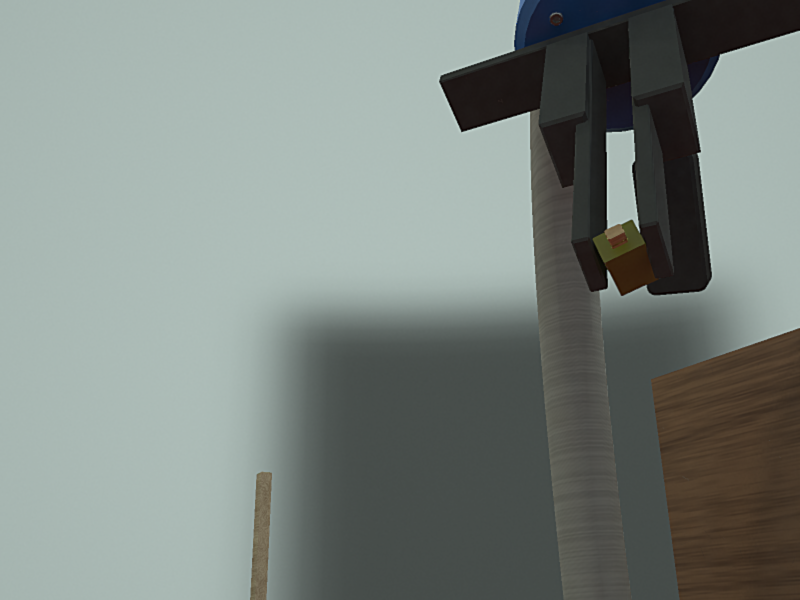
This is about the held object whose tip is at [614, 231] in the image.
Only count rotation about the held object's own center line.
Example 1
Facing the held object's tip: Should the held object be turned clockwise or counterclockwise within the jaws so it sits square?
clockwise

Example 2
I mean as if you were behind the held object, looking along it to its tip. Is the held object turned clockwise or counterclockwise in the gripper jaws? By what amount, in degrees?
16.4° clockwise

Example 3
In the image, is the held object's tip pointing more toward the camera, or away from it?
toward

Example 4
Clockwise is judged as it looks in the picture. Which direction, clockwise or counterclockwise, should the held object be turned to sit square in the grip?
clockwise
